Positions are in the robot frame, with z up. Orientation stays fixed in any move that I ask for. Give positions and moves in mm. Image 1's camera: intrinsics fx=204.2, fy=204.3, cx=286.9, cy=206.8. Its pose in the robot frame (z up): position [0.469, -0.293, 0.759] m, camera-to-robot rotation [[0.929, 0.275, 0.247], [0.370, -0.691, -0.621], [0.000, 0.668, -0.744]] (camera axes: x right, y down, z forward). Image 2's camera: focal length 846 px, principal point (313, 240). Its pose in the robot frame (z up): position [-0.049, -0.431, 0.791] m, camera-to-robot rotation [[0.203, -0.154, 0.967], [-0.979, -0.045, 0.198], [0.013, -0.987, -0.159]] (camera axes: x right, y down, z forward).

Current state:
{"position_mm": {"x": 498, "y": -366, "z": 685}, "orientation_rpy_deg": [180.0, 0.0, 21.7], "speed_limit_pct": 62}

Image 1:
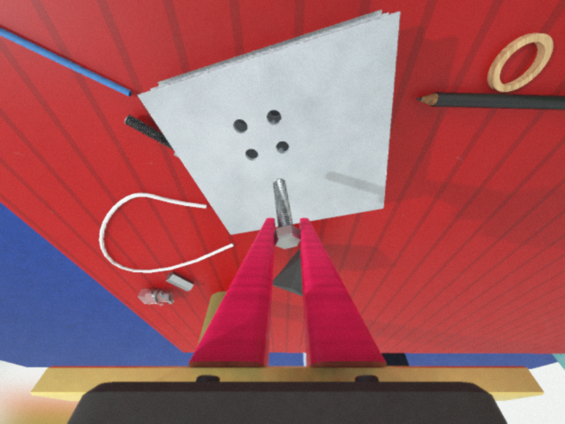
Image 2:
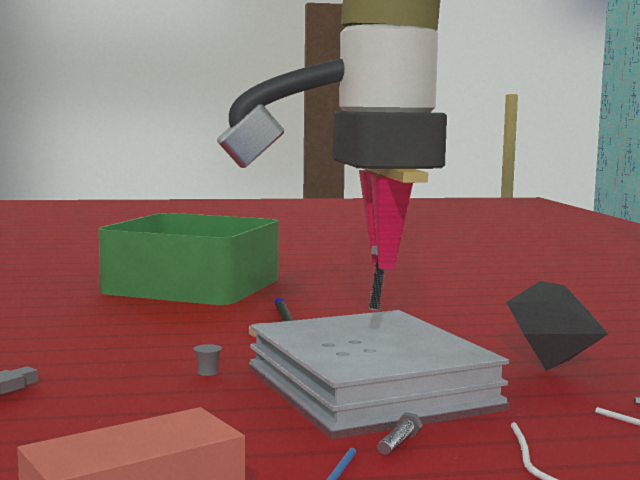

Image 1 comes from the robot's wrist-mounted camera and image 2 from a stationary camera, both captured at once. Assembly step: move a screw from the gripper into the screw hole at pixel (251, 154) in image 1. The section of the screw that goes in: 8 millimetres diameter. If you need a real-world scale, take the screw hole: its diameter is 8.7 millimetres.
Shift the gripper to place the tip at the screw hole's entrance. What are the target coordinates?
{"x": 478, "y": -367, "z": 663}
